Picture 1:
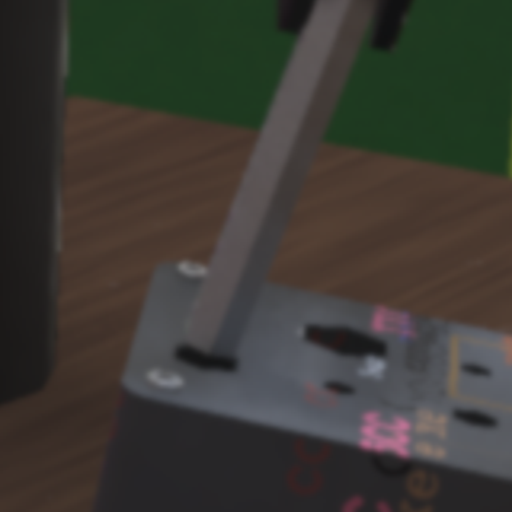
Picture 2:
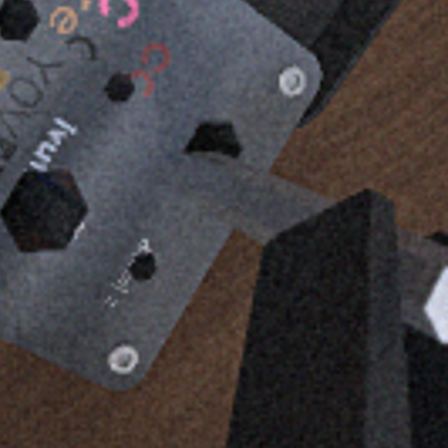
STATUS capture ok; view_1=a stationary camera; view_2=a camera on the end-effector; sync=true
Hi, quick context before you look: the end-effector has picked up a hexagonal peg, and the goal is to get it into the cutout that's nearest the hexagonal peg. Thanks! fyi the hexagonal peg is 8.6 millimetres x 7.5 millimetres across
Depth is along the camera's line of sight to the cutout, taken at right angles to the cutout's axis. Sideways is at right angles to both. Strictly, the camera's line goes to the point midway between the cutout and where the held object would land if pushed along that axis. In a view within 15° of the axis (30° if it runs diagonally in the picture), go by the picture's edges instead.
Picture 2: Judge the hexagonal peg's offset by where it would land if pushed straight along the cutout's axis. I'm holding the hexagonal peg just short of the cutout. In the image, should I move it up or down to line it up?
up
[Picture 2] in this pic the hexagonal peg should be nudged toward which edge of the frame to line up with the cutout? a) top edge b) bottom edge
a
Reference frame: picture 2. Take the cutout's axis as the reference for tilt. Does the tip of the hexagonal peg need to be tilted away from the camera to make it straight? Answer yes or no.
no
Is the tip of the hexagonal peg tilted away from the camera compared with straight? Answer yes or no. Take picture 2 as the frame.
yes
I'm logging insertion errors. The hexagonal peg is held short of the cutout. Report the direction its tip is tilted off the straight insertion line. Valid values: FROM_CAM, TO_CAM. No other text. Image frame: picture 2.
FROM_CAM
